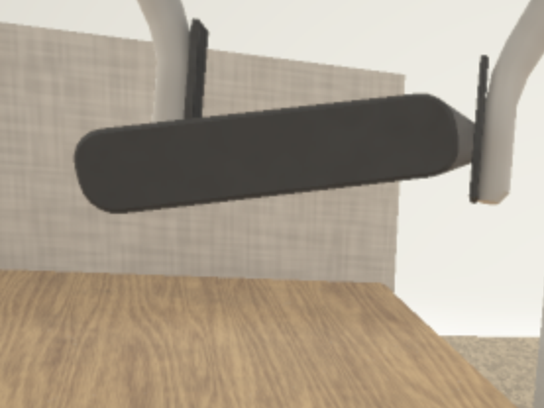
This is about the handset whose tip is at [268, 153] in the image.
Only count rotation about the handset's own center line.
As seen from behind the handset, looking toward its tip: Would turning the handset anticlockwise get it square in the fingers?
yes
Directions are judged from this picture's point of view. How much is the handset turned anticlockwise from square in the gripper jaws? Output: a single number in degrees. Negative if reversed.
13
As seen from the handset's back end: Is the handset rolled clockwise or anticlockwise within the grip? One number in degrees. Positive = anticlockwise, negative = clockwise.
-13
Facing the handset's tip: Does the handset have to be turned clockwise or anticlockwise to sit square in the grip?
clockwise
